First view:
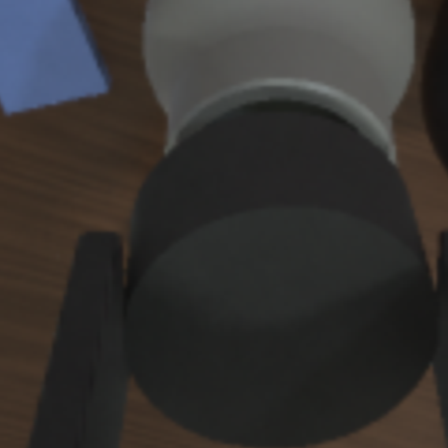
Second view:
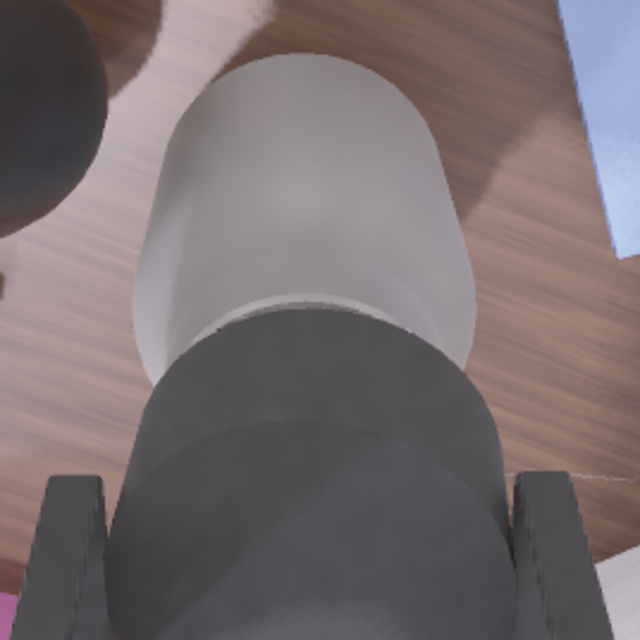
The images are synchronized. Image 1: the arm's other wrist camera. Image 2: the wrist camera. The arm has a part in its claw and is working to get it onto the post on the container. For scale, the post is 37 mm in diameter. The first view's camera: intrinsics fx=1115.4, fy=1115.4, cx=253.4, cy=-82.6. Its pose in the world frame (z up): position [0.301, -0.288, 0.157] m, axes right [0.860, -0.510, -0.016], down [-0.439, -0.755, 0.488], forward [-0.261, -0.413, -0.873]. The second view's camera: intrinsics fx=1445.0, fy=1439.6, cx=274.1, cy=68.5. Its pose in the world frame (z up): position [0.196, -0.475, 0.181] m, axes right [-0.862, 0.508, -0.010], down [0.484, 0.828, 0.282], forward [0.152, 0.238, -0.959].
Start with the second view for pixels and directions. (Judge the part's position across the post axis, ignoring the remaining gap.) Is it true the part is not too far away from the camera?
Yes
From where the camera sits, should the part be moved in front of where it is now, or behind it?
behind
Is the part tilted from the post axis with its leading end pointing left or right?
Right
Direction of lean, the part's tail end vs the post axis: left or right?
Left
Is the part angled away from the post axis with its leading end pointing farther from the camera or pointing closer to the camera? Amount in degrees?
5° closer
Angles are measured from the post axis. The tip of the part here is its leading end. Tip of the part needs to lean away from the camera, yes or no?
Yes
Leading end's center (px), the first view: (272, 229)
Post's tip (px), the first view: (279, 175)
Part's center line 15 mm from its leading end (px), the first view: (279, 301)
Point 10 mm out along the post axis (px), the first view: (280, 221)
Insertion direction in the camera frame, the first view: [0.02, -0.49, 0.87]
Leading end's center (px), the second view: (317, 466)
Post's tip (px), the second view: (306, 432)
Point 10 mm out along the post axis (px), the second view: (307, 477)
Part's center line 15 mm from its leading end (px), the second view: (310, 553)
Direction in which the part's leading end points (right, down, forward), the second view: [0.08, -0.36, 0.93]
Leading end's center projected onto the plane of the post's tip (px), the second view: (316, 421)
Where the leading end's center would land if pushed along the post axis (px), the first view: (272, 183)
